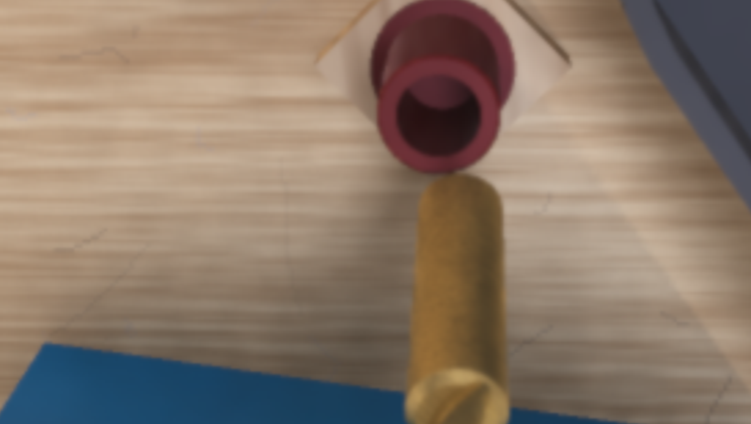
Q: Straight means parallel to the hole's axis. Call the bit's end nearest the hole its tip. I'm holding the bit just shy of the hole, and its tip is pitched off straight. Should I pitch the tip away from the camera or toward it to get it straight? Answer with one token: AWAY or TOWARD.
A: AWAY

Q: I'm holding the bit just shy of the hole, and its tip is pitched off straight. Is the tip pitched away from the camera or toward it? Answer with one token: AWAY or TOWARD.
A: TOWARD

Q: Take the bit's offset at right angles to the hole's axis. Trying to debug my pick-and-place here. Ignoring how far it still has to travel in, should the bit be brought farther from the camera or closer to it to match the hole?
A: Closer

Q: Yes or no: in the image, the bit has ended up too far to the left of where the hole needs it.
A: No

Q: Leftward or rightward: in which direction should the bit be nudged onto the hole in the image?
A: Leftward

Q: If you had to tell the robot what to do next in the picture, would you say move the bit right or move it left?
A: I'd say move it left.
